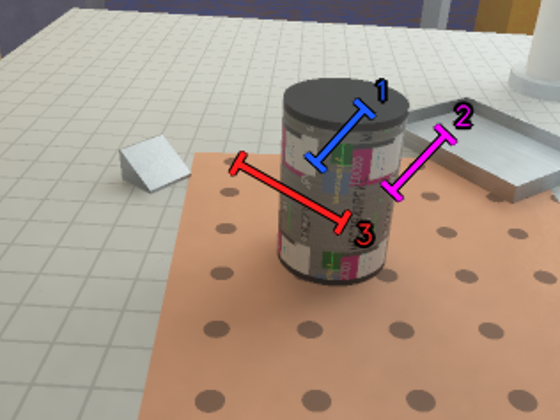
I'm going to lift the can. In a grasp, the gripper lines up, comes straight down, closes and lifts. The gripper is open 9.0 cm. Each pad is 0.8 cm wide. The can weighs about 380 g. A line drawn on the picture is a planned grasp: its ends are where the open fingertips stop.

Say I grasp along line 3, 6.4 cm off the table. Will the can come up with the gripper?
No.
